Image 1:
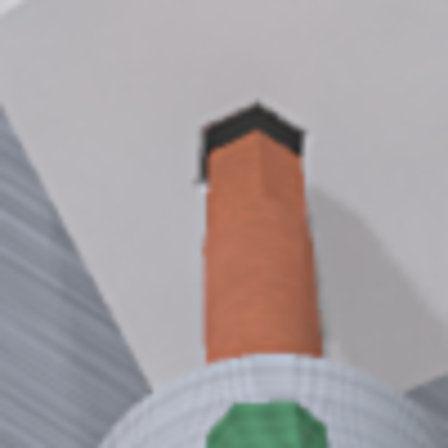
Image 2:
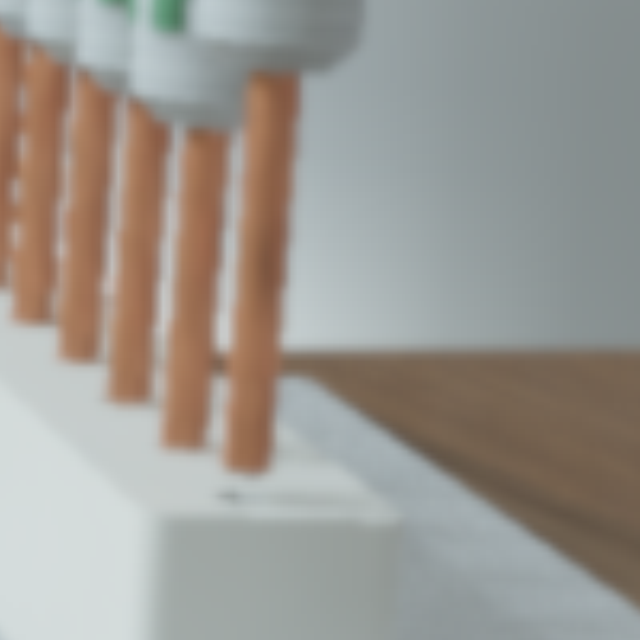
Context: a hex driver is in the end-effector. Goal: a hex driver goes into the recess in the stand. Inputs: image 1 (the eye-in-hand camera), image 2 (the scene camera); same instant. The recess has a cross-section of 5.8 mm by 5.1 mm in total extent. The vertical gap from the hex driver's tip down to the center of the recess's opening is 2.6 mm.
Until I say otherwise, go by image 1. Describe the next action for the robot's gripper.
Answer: It's lined up and straight, so guide it straight in.
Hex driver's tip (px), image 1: [254, 178]
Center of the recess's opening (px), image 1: [252, 161]
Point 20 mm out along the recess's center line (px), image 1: [254, 309]
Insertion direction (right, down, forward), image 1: [-0.01, -0.34, 0.94]
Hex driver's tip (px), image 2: [246, 472]
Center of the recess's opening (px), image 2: [244, 497]
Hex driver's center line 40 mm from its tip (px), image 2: [275, 74]
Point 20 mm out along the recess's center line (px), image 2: [259, 300]
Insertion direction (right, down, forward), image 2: [-0.08, 0.98, 0.17]
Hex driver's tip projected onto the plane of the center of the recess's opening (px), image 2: [244, 497]
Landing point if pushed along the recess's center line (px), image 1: [253, 160]
